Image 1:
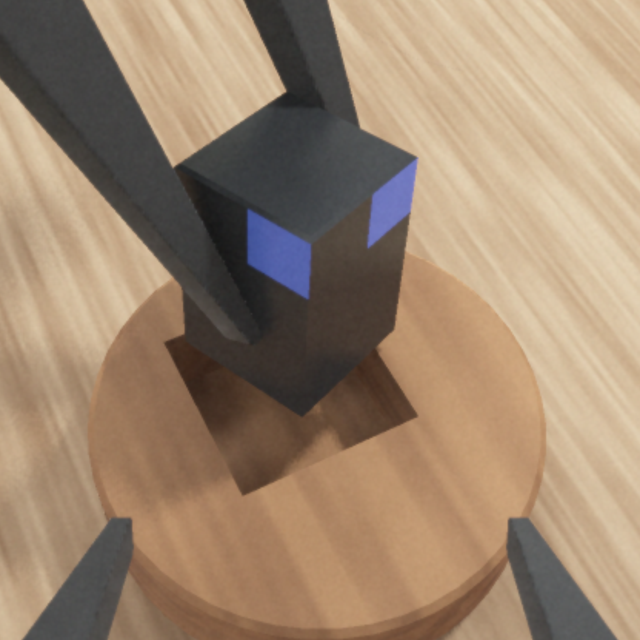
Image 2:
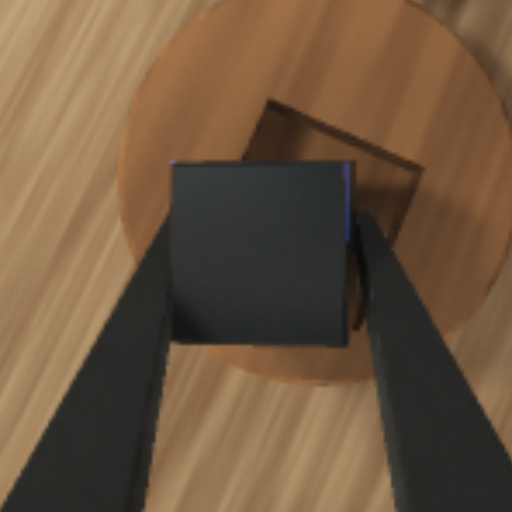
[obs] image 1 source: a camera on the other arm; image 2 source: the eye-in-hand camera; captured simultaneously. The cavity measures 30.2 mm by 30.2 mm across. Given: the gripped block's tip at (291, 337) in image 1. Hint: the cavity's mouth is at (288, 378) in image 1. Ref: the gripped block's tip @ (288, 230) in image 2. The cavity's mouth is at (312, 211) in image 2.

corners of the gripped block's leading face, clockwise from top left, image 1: (191, 343), (281, 269), (388, 332), (301, 415)
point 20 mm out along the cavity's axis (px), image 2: (318, 208)
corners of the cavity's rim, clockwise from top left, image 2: (268, 97), (425, 167), (358, 332), (197, 257)
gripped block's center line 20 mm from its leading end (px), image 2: (272, 241)
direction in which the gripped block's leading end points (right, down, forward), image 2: [0.14, 0.12, 0.98]
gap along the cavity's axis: 3.7 mm
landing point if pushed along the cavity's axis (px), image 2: (288, 230)
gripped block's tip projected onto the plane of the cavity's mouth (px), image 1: (290, 350)

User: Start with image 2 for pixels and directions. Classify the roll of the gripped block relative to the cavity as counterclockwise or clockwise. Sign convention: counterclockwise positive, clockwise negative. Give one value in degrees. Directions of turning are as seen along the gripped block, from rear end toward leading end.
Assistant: +24

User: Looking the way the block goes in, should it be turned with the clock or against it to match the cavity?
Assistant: With it

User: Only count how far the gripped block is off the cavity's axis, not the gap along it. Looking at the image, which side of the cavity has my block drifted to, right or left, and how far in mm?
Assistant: Left, 4.3 mm

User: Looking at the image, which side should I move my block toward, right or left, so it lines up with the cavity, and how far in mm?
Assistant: Right, 4.3 mm

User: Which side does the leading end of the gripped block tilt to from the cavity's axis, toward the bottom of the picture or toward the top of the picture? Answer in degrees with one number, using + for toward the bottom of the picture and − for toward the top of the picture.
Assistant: -5

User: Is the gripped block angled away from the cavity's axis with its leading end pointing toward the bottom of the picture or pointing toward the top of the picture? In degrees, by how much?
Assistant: 5° up

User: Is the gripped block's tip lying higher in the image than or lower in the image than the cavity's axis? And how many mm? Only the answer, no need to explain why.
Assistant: 3.1 mm lower

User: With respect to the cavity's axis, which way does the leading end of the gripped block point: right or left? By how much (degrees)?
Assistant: 8° right

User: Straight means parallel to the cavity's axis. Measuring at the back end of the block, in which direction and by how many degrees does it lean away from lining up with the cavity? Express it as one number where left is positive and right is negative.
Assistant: +8°
